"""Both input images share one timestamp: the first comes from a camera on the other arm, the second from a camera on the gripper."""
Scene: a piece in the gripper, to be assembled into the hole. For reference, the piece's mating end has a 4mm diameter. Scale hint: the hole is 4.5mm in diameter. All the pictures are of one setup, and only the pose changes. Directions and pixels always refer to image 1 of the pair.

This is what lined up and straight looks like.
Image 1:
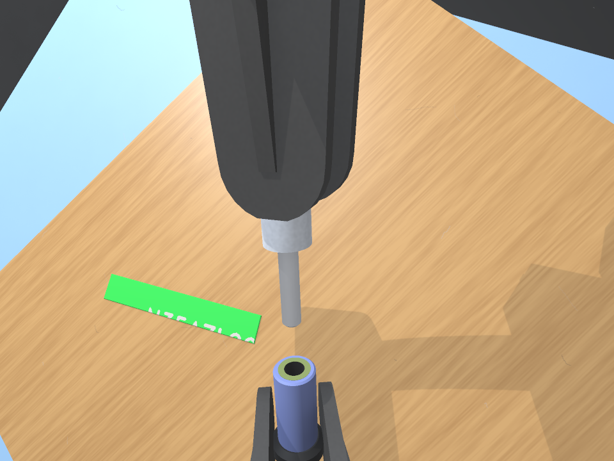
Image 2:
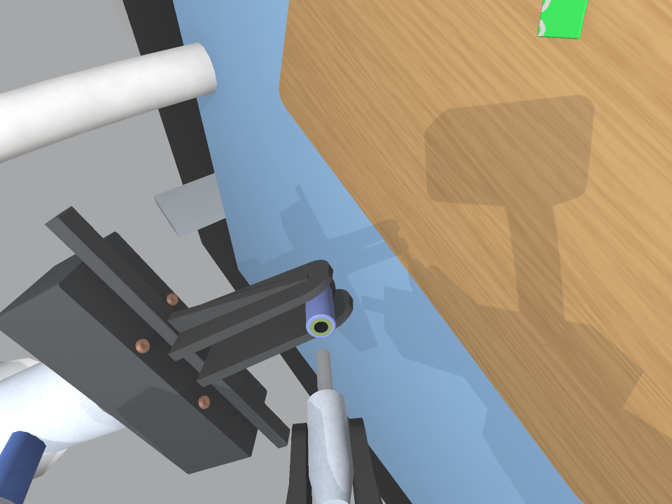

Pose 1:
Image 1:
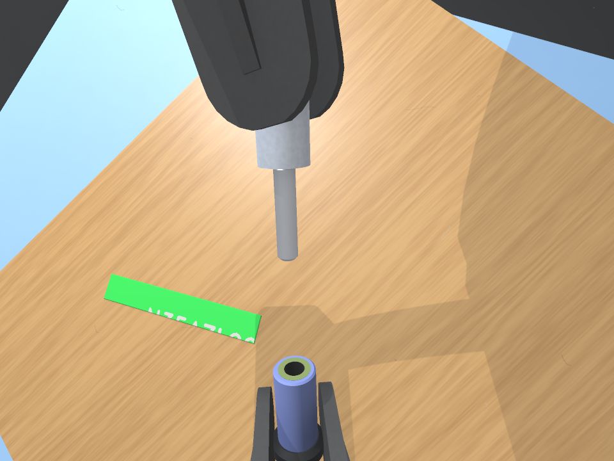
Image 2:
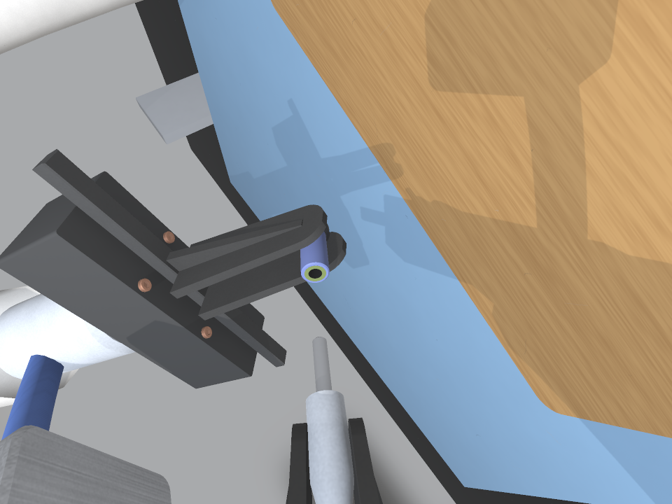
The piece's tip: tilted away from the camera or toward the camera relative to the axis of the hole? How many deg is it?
toward, 1°
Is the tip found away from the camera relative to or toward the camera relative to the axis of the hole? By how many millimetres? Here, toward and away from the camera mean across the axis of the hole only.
0 mm
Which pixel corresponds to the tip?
(287, 258)
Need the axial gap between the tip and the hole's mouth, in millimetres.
26 mm

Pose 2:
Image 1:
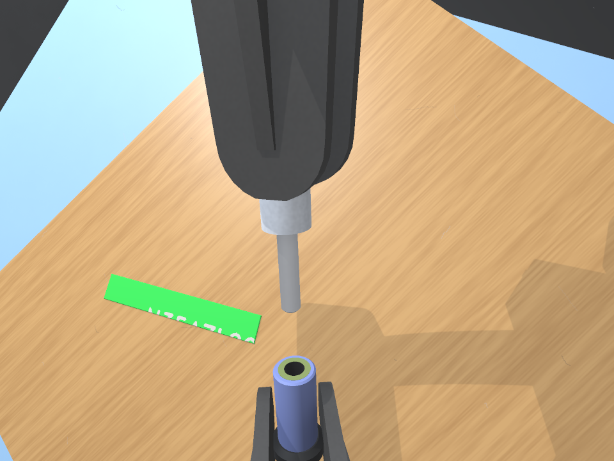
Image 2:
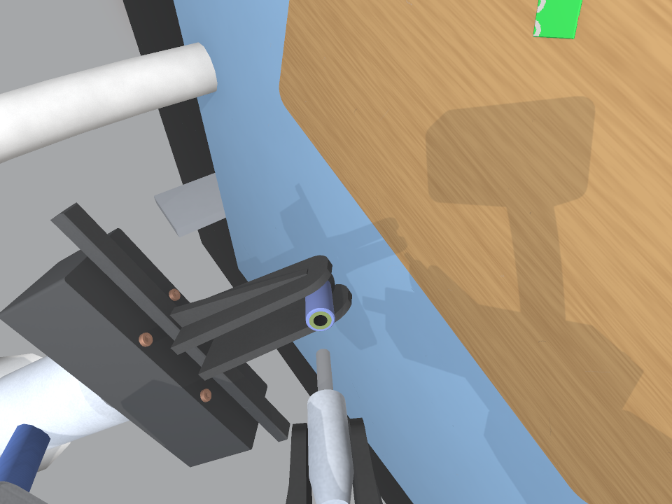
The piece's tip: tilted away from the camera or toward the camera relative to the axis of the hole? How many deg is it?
0°
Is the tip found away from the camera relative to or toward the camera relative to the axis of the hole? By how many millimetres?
0 mm
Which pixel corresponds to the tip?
(291, 309)
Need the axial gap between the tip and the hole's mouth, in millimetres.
15 mm

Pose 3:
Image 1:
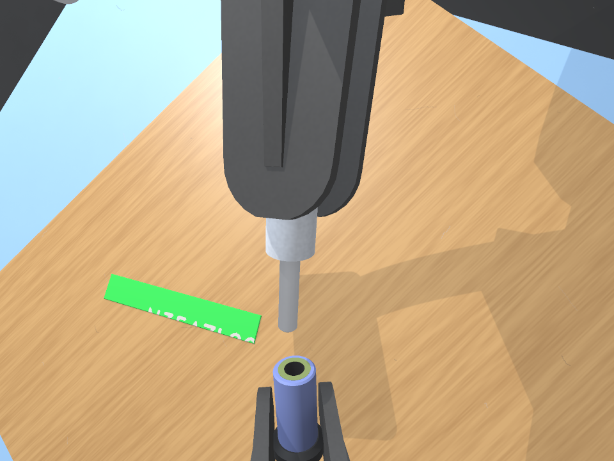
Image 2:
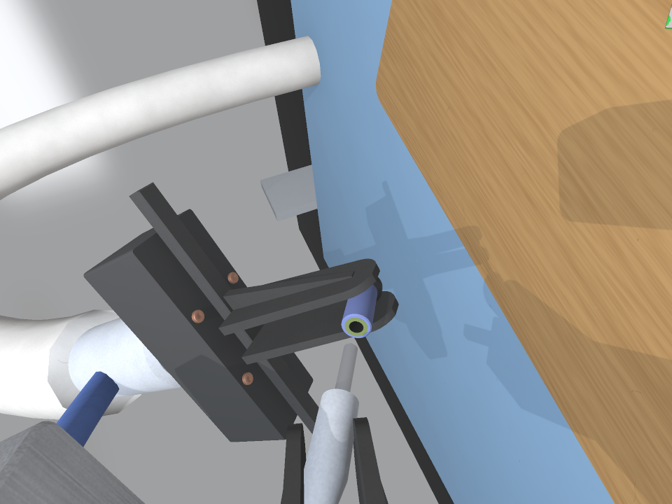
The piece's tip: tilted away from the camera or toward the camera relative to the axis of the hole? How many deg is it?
away, 2°
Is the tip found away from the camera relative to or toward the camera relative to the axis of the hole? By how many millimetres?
0 mm
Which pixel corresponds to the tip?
(287, 328)
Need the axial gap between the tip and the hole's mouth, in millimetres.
10 mm
